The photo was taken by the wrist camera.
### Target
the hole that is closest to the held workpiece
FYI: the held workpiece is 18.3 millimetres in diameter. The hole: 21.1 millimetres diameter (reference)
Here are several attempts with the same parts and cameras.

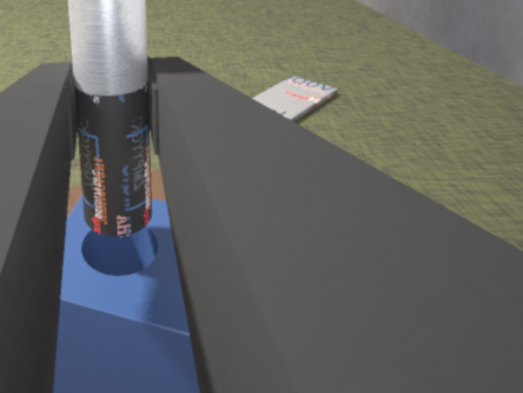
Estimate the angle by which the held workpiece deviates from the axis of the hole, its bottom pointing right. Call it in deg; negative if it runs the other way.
0
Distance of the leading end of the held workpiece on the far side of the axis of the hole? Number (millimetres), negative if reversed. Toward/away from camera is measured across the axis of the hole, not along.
-1.3

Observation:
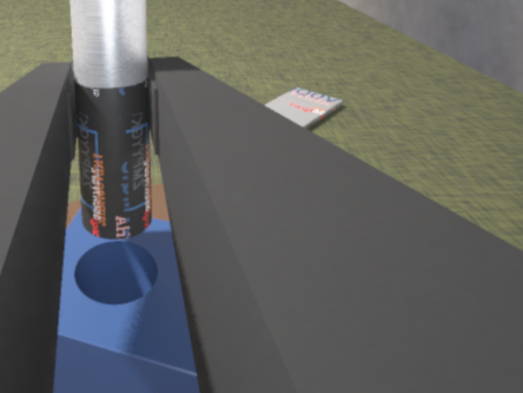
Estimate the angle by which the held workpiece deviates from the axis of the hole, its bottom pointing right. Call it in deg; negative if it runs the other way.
0
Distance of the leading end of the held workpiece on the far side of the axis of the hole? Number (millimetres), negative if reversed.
5.6

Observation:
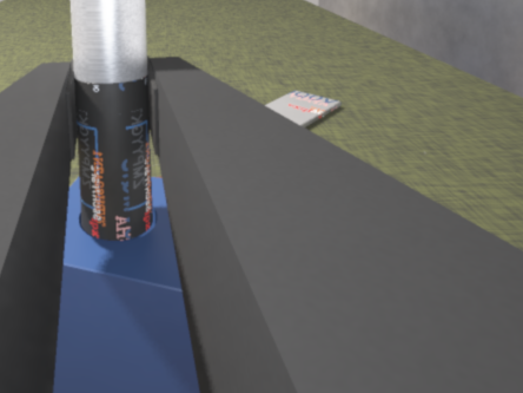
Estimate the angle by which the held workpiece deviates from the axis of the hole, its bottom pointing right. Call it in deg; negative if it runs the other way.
0
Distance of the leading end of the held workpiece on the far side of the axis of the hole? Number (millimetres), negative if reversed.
-5.2

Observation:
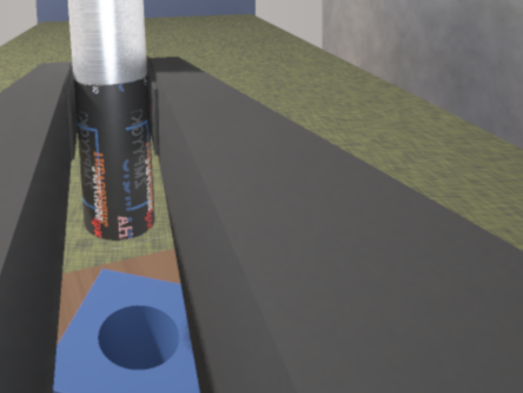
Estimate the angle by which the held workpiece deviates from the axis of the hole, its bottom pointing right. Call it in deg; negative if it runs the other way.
1
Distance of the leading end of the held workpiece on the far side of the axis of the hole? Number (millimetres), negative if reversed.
1.9

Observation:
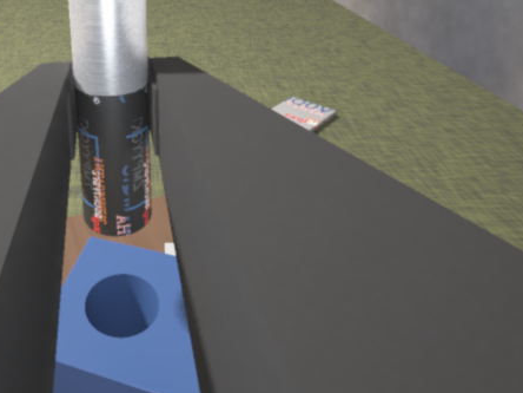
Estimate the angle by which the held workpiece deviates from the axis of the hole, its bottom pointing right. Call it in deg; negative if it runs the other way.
0
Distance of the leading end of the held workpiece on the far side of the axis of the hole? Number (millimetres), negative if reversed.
0.0

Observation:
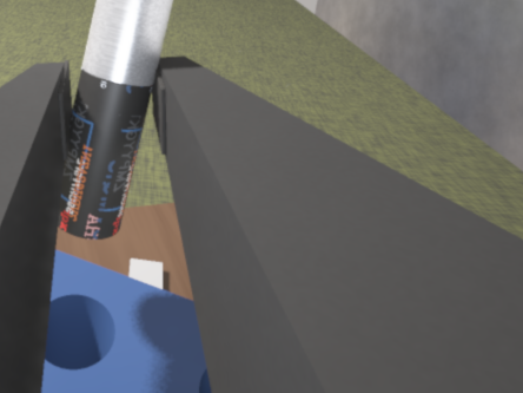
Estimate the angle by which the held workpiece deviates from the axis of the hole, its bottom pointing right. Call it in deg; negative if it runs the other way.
-8
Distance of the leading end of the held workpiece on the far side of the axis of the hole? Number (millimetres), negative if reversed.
6.1

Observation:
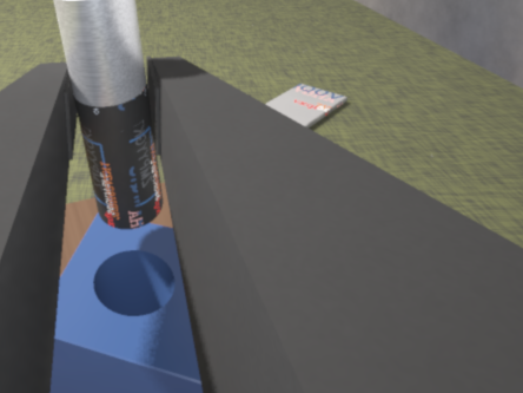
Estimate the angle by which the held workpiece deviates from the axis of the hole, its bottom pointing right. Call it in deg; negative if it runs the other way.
6
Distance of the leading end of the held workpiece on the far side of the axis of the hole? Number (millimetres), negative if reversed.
12.1

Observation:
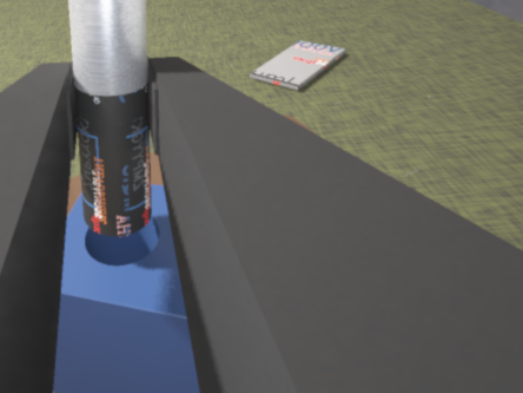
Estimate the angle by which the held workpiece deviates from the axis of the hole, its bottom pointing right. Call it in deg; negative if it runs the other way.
-6
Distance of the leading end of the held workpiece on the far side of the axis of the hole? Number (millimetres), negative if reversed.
-2.7
